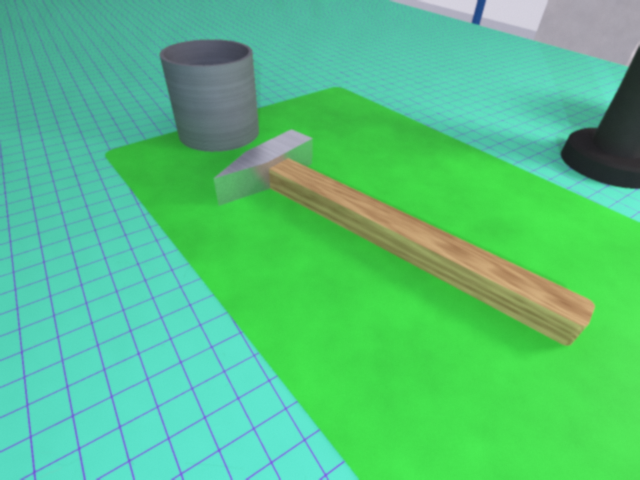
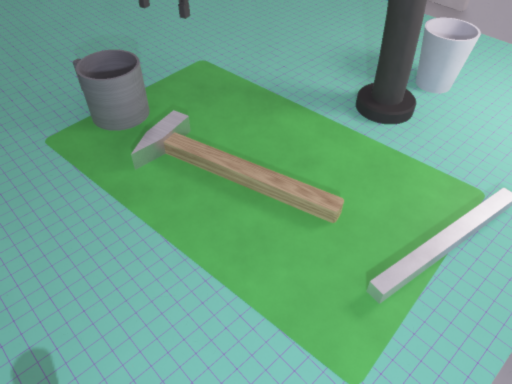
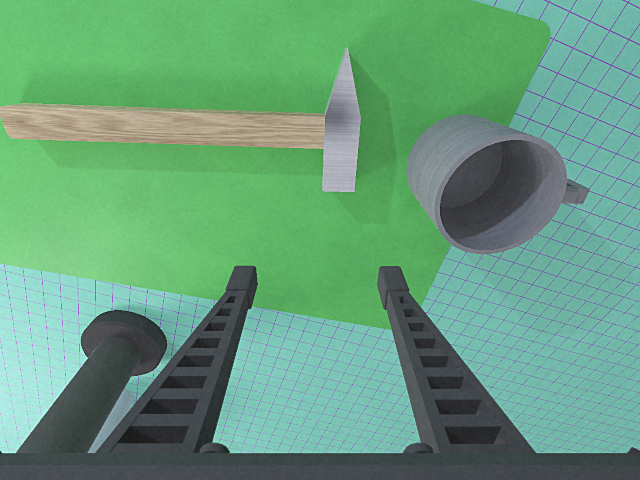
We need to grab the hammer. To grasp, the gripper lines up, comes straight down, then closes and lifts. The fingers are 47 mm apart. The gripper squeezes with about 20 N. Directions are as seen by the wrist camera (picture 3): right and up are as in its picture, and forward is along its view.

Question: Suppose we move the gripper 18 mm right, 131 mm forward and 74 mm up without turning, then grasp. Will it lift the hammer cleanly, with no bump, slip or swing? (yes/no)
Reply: no
